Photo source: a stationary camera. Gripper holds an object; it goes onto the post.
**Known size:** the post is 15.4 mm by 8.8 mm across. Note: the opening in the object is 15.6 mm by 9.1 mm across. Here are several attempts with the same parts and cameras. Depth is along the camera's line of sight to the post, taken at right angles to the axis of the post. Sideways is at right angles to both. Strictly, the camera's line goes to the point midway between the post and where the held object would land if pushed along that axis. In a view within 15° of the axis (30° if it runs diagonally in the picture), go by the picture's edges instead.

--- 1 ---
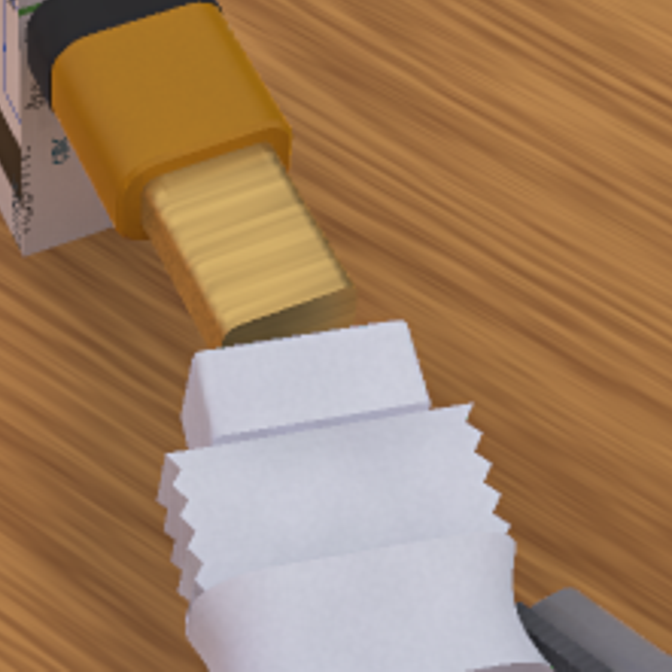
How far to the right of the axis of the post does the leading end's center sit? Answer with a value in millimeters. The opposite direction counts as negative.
-1.7
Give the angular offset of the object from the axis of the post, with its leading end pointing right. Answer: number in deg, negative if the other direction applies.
13
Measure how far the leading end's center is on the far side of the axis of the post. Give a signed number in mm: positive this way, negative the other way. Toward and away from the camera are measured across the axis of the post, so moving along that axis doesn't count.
1.2
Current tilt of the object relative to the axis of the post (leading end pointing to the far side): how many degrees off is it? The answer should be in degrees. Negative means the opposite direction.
-4
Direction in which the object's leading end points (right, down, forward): [-0.20, -0.81, 0.56]

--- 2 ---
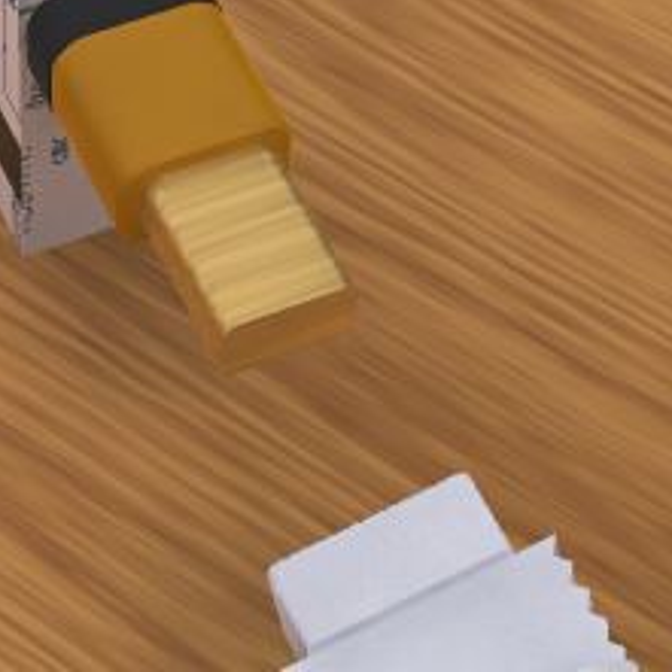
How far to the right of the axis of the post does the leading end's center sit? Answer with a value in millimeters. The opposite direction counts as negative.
-3.5
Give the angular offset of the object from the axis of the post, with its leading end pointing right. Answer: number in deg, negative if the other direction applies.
0
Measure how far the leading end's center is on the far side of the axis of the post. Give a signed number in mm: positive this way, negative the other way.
8.6
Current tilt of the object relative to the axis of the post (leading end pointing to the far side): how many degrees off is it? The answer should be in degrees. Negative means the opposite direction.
0
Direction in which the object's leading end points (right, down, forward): [-0.39, -0.67, 0.63]

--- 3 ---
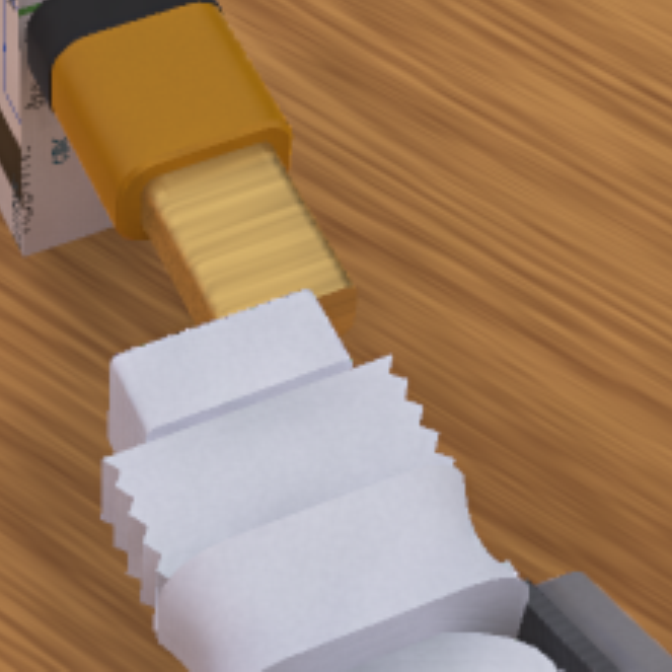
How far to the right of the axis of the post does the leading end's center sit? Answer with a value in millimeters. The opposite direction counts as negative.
-8.9
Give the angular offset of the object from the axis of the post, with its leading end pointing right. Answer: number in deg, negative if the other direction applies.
0
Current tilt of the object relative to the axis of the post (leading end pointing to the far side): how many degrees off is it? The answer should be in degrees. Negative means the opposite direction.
0
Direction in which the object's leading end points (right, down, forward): [-0.39, -0.68, 0.62]

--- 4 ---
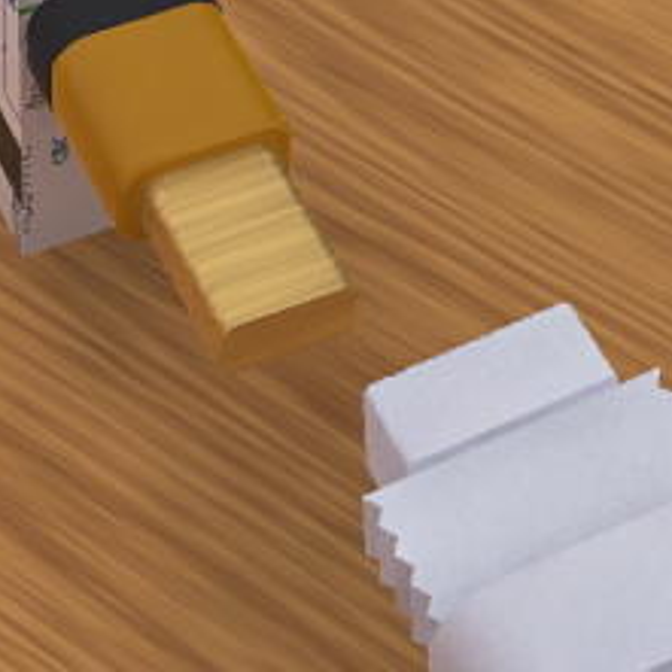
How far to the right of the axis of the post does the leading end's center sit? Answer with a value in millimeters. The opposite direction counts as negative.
12.6
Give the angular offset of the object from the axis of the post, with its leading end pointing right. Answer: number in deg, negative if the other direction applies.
0
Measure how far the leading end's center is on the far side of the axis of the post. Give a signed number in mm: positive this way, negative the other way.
-4.1
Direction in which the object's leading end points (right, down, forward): [-0.39, -0.67, 0.63]

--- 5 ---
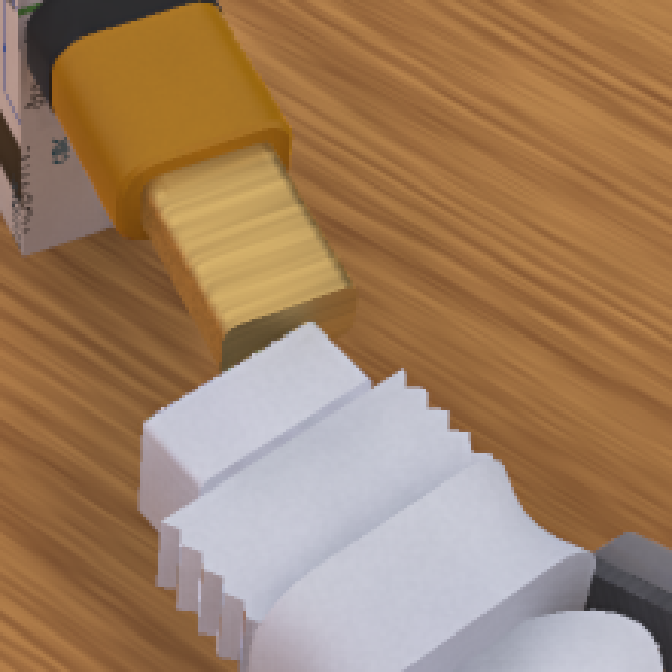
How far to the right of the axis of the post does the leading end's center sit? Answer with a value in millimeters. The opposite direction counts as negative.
-10.0
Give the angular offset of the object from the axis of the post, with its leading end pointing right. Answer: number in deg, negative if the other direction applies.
-14
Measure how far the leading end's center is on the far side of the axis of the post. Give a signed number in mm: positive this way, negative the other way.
3.2
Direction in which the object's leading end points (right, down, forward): [-0.60, -0.56, 0.57]

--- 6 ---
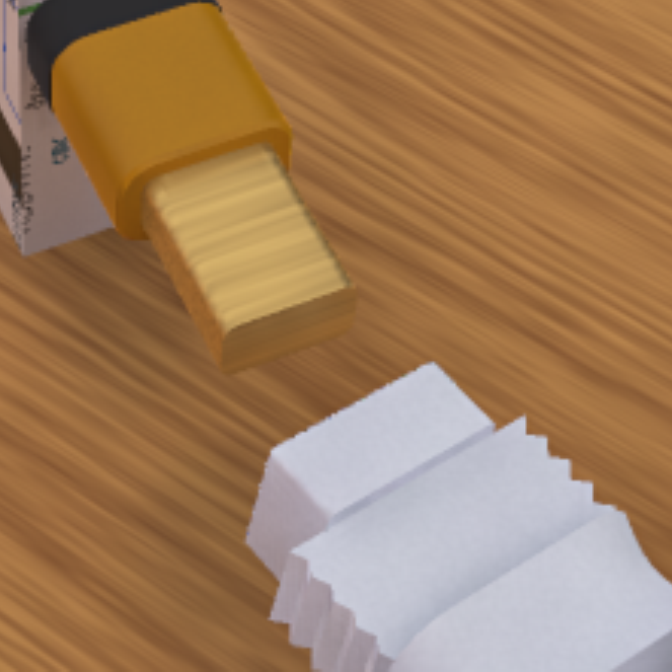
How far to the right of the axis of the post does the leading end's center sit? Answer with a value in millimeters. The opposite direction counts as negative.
-1.6
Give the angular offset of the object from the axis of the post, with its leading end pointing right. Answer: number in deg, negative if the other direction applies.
-13
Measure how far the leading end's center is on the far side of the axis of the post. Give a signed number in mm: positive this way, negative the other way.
4.8
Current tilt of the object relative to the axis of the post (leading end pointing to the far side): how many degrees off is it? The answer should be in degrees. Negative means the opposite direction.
-5
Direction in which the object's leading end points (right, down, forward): [-0.60, -0.59, 0.54]

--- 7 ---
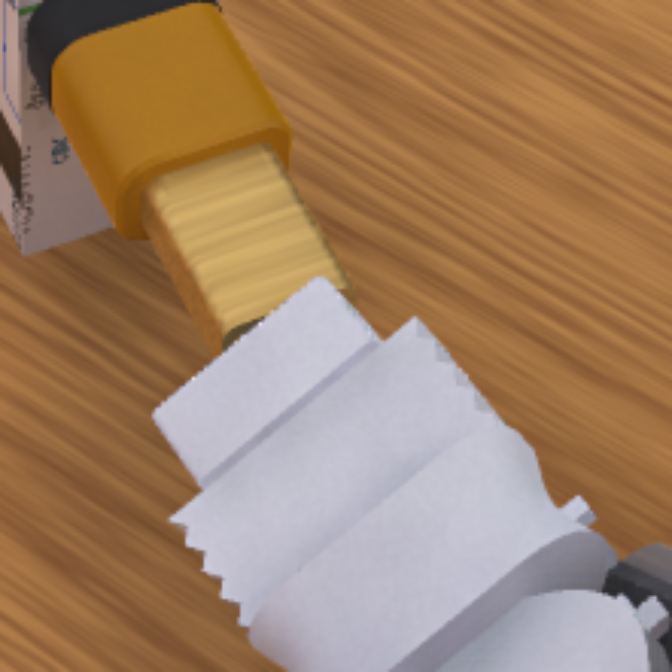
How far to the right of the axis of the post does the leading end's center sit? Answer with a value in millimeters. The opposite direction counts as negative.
-4.4
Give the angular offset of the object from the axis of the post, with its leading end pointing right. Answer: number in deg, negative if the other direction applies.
-7
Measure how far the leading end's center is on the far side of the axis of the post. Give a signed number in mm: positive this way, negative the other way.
-1.6
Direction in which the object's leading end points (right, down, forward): [-0.50, -0.62, 0.60]

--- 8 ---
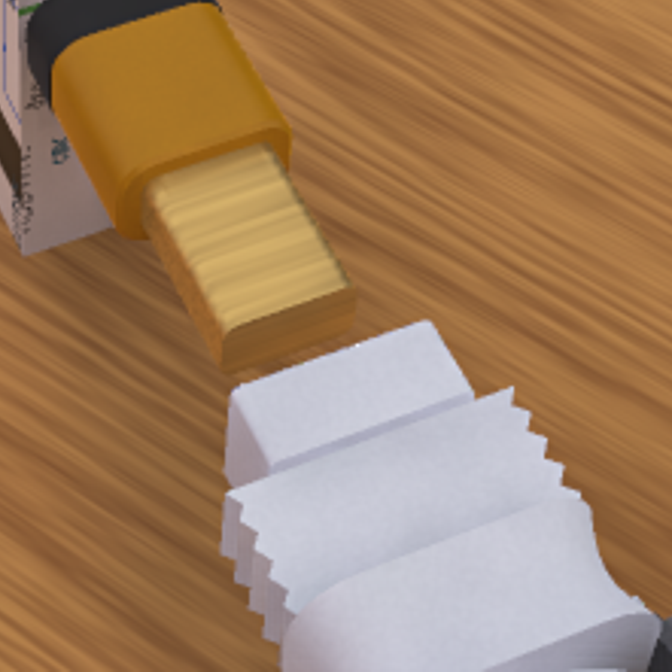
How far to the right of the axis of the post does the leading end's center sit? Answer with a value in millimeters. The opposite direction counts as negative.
0.0
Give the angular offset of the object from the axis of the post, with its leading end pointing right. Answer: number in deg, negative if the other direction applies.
0
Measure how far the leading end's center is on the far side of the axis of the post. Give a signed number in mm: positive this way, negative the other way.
0.0
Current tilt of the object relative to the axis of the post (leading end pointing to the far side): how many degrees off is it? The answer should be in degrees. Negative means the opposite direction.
0
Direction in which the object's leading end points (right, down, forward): [-0.39, -0.67, 0.63]
